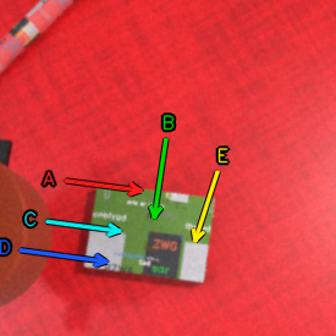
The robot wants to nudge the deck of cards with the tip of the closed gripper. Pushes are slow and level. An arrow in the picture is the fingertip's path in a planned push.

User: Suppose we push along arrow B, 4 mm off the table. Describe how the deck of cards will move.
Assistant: It slides along with almost no turn.
